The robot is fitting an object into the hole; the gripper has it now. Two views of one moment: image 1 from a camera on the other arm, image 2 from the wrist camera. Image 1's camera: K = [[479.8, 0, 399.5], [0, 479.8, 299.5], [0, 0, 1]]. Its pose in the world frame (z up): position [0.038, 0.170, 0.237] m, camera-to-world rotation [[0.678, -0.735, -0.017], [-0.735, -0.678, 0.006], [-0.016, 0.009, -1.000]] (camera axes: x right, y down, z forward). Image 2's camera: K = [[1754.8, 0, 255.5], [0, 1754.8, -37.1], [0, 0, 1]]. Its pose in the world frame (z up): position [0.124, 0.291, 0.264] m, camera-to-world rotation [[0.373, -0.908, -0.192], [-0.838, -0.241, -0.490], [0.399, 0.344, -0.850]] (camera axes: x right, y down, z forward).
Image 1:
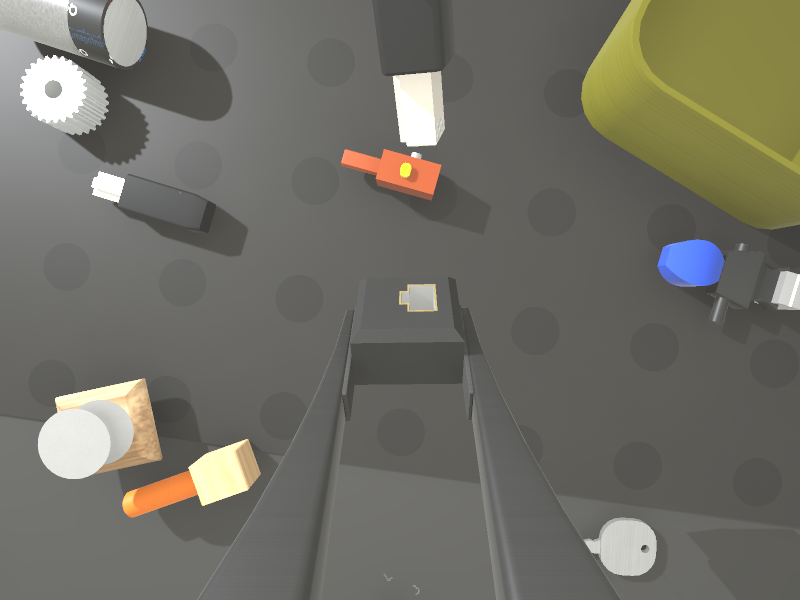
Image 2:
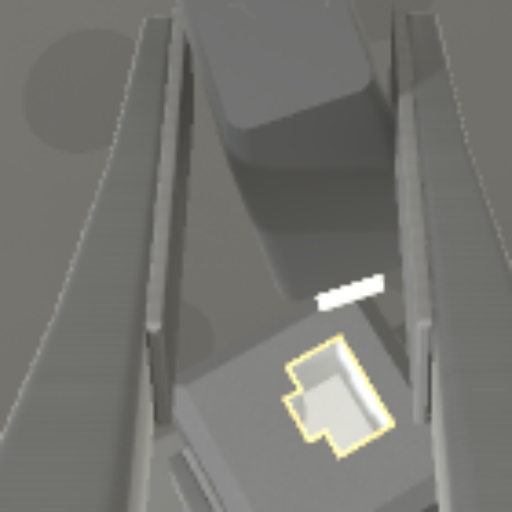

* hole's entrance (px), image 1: x=421, y=297
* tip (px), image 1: x=426, y=138
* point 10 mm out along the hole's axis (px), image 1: x=421, y=265
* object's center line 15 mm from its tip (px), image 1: x=420, y=66
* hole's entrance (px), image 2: x=339, y=395
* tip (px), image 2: x=334, y=248
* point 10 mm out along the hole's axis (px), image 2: x=340, y=372
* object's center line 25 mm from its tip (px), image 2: x=311, y=162
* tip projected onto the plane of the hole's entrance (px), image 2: x=333, y=364
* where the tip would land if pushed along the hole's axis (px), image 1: x=426, y=289
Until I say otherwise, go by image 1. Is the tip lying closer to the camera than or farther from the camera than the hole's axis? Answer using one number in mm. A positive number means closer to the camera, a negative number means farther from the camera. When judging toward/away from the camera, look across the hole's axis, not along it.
-3.7
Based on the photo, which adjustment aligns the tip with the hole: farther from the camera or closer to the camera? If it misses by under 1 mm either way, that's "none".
closer
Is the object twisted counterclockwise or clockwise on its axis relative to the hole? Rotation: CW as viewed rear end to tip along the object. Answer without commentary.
clockwise
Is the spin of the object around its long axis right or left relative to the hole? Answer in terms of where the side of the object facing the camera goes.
left
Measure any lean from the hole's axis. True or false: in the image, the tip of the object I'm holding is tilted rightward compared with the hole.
True
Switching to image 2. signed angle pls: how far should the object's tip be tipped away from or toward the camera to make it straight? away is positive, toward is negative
-2.4°
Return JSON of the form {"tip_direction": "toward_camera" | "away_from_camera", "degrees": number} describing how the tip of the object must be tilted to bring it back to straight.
{"tip_direction": "toward_camera", "degrees": 2.4}
